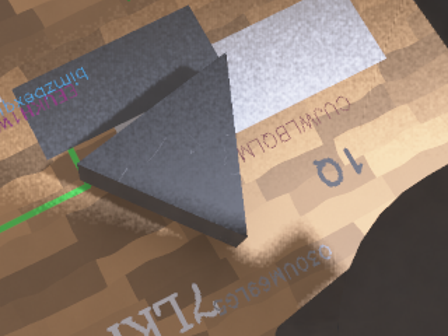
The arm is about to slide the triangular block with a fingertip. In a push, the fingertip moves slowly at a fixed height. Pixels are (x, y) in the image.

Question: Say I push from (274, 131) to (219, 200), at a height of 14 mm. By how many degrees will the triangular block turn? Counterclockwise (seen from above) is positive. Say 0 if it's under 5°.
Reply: -29
